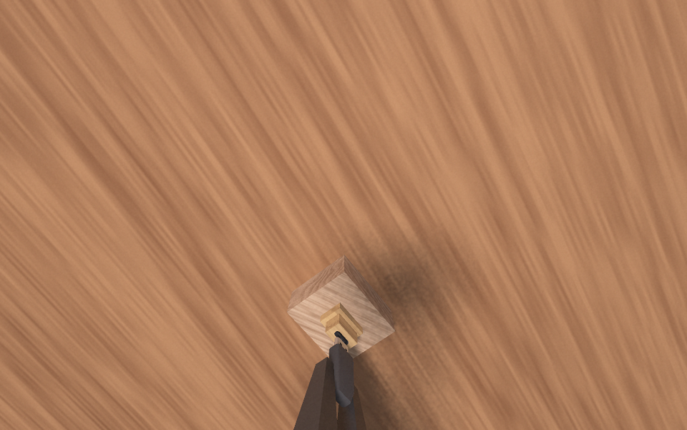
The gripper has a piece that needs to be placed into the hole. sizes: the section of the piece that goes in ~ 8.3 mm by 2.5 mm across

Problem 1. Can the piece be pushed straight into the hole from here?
Yes. It's lined up and straight, so slide it straight in.
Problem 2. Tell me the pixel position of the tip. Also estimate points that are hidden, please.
(341, 343)
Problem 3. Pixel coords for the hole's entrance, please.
(341, 338)
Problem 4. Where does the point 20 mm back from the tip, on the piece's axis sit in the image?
(341, 375)
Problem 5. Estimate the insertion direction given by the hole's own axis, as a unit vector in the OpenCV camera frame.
[-0.01, -0.31, 0.95]
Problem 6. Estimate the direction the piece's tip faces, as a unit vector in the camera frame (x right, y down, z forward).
[-0.01, -0.31, 0.95]
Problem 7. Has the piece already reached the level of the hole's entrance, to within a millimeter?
no
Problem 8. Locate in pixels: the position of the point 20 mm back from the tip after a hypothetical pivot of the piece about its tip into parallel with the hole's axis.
(341, 375)
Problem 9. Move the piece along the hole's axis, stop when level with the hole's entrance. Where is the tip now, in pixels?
(341, 338)
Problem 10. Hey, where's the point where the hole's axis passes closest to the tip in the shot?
(341, 343)
